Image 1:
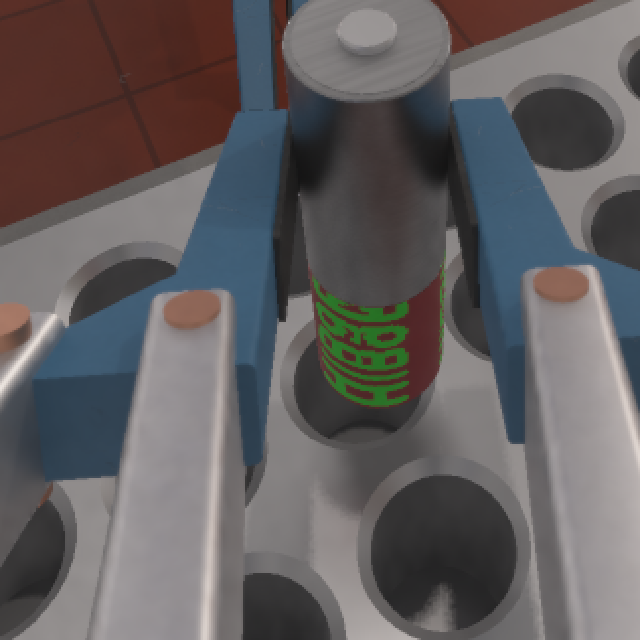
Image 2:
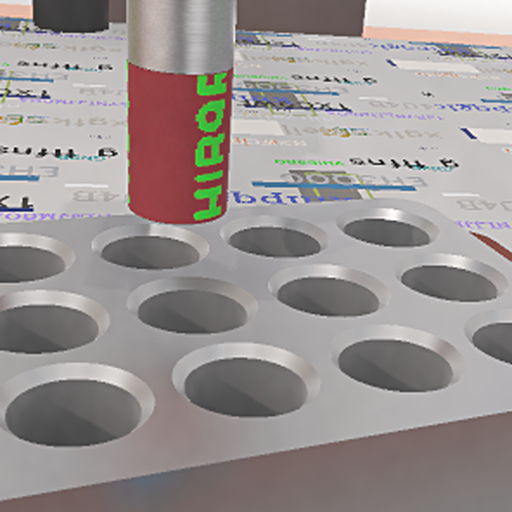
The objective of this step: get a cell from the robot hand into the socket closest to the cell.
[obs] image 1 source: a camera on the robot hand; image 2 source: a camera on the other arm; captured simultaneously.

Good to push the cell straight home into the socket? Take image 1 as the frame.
No. Shift the cell 0.4 cm left and 0.6 cm away from the camera. Then guide it straight in.
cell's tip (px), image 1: (381, 349)
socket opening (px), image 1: (358, 373)
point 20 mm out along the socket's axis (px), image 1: (353, 304)
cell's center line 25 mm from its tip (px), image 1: (376, 250)
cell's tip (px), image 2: (177, 207)
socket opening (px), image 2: (193, 303)
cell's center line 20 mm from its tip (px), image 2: (179, 98)
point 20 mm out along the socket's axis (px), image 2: (196, 203)
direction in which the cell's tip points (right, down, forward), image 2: [-0.09, 0.85, 0.52]
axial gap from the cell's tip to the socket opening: 1.7 cm
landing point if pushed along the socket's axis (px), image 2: (176, 289)
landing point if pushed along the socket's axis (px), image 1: (383, 404)

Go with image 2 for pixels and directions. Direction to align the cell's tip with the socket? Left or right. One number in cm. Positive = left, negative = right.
-0.3

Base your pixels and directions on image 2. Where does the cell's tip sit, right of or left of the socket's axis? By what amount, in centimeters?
0.3 cm left

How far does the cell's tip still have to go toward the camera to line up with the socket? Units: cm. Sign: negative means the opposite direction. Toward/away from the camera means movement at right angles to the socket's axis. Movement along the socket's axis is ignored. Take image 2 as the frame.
0.6
